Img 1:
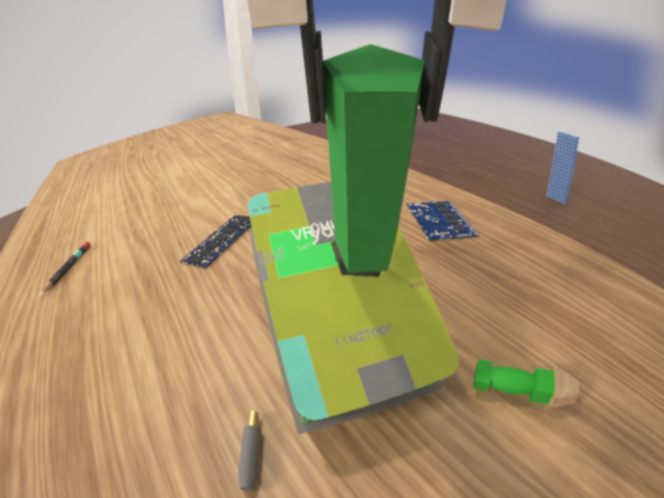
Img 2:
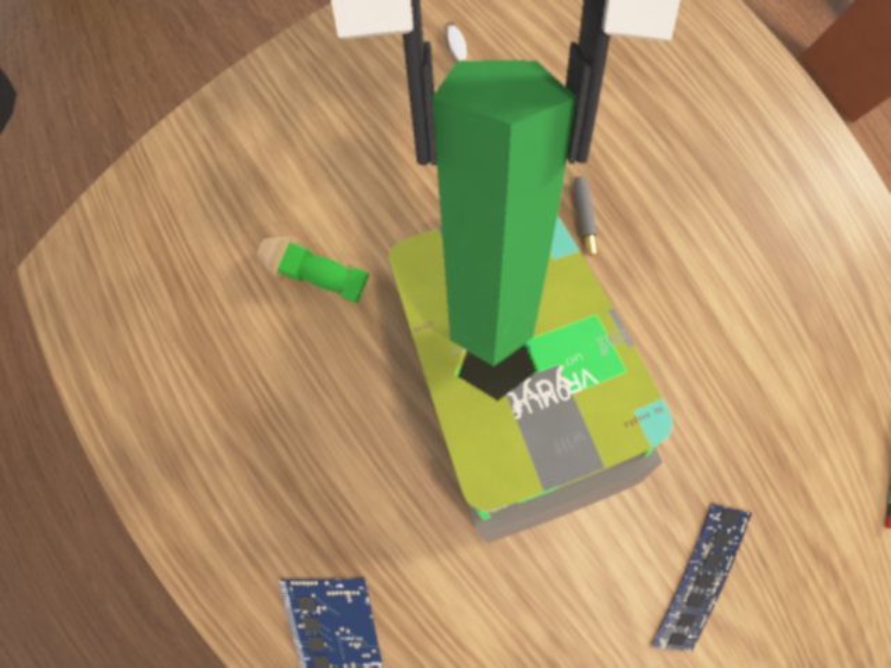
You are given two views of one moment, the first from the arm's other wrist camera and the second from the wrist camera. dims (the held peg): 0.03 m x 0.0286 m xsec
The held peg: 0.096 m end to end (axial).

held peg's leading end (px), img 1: [366, 248]
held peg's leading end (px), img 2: [491, 327]
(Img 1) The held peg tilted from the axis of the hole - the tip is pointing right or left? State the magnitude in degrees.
right, 6 degrees
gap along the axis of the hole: 15 mm
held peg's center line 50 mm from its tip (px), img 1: [370, 177]
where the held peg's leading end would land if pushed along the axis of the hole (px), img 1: [361, 263]
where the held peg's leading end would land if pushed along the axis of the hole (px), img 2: [494, 346]
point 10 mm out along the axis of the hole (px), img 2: [493, 348]
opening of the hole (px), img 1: [360, 253]
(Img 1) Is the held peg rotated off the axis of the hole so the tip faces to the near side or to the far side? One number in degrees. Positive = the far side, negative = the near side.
4
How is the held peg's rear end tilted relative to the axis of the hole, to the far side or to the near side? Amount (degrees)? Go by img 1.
near side, 4 degrees
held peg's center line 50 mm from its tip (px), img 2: [496, 232]
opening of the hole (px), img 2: [495, 360]
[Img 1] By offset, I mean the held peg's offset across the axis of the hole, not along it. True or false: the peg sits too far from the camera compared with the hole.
False
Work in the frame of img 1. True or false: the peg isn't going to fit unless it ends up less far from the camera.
False
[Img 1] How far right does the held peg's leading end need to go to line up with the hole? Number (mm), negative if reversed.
-2
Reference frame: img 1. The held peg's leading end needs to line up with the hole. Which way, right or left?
left
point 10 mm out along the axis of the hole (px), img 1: [363, 242]
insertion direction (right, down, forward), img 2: [0.17, 0.49, 0.86]
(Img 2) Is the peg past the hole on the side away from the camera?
Yes
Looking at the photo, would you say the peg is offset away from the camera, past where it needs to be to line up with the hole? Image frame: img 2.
Yes
